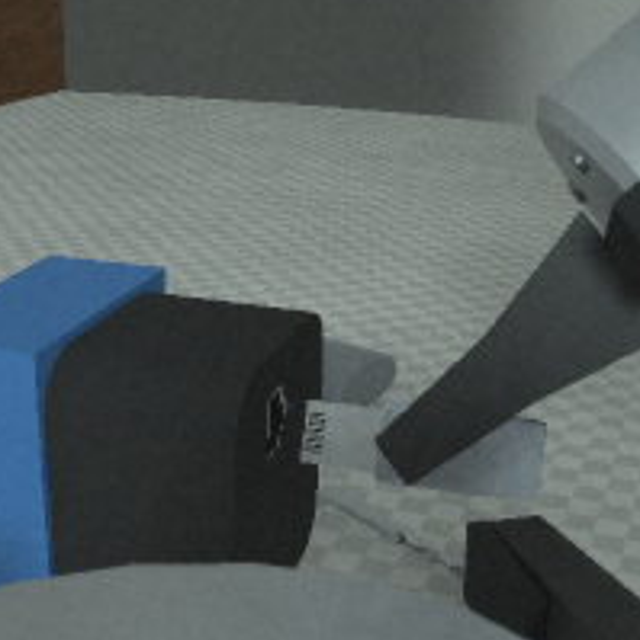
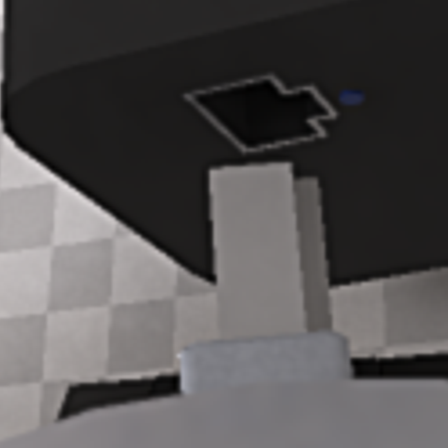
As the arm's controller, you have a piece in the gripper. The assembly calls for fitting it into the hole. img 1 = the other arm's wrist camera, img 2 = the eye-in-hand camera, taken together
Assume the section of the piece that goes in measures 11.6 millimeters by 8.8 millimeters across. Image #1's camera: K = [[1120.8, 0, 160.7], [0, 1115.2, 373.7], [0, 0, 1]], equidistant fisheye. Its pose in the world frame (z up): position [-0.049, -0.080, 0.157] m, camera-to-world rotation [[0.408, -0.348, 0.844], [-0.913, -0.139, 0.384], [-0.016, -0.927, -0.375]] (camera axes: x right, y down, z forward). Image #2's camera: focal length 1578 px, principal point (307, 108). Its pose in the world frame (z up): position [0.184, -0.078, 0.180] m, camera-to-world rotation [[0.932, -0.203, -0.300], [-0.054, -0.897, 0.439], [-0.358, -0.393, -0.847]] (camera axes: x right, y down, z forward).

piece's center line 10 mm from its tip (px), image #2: (260, 305)
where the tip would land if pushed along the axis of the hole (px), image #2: (248, 117)
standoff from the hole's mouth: 0.71 cm
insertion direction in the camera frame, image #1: [-0.91, -0.14, 0.38]
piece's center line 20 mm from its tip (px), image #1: (410, 443)
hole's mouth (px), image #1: (273, 423)
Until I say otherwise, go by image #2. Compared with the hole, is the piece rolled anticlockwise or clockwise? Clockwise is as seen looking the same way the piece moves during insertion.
clockwise
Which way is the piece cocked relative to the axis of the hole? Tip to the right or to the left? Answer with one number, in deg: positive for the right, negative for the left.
-2
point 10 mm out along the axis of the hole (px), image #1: (323, 431)
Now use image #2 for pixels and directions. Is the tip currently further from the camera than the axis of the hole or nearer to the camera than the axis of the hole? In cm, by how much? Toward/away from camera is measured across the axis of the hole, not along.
0.03 cm further
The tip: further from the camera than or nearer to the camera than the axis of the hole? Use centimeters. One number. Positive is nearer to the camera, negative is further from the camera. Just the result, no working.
-0.03
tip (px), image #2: (252, 193)
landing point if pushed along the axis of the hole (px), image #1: (272, 424)
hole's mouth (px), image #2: (257, 115)
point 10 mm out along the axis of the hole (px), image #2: (262, 223)
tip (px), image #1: (307, 430)
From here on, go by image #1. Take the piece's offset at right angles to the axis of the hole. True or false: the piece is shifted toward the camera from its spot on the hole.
True
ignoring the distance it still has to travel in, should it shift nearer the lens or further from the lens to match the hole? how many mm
further from the lens, 0.8 mm
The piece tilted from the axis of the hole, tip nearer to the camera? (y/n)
yes
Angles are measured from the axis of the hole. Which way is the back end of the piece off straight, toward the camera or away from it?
Away from the camera, by 2°.
